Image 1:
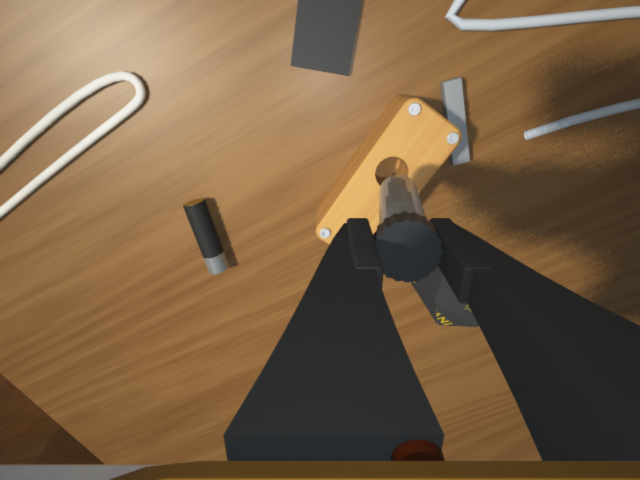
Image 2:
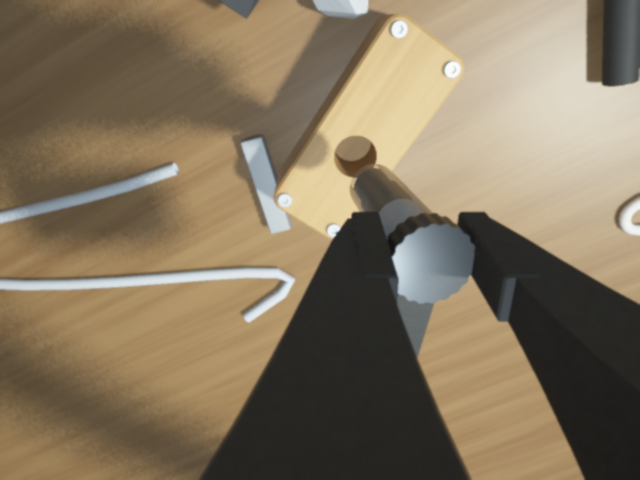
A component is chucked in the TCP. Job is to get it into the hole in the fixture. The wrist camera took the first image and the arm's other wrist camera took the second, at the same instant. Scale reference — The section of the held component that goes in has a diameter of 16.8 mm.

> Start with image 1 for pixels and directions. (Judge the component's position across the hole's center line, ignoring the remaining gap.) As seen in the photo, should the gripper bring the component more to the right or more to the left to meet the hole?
It should bring it more to the right.
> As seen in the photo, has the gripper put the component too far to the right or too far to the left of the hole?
It has put it too far to the left.
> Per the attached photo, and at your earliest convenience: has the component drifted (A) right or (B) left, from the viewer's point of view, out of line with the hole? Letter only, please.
B
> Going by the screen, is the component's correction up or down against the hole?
The correction is down on the screen.
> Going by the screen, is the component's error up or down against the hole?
The error is up on the screen.
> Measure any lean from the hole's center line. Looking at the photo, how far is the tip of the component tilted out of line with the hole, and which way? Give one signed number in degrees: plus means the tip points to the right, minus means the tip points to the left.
8°
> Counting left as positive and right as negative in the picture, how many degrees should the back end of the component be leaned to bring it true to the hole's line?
-8°
